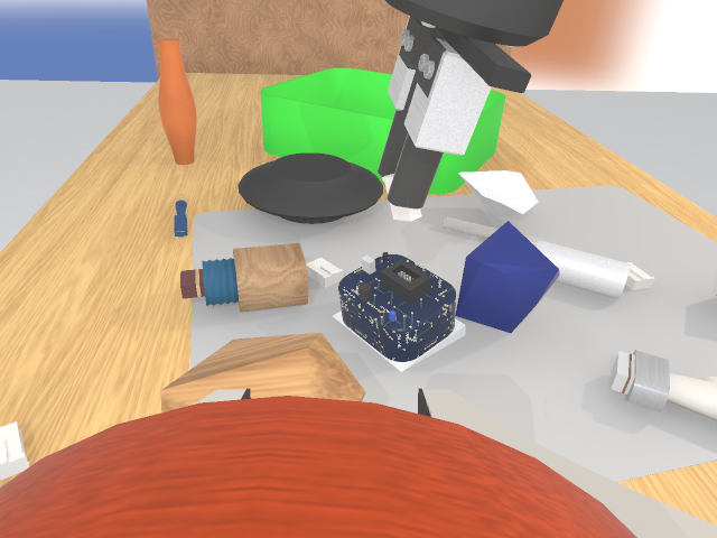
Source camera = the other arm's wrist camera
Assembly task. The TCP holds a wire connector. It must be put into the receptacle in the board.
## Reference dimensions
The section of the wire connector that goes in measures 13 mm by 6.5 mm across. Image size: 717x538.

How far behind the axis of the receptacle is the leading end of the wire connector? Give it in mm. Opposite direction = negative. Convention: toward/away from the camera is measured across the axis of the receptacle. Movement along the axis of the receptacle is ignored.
-1
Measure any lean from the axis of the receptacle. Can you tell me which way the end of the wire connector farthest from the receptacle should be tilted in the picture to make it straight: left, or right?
Right
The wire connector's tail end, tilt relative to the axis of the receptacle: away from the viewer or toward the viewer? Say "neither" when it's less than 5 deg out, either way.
Away
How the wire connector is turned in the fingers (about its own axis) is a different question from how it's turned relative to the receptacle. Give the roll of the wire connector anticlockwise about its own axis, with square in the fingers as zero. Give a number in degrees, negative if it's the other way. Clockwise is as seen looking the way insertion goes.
30.8
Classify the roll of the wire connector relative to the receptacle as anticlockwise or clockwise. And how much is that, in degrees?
Clockwise, 2.7 deg
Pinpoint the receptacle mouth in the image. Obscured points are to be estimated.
(405, 273)
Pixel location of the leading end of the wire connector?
(407, 218)
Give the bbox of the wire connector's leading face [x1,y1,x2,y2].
[393, 215, 422, 221]
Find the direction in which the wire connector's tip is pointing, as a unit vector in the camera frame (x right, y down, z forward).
[0.25, 0.91, 0.32]
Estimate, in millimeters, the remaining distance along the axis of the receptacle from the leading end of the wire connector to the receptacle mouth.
33 mm
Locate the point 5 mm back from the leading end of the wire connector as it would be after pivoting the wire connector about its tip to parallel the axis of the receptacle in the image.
(407, 209)
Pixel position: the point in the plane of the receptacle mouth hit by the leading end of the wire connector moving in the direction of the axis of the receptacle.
(408, 274)
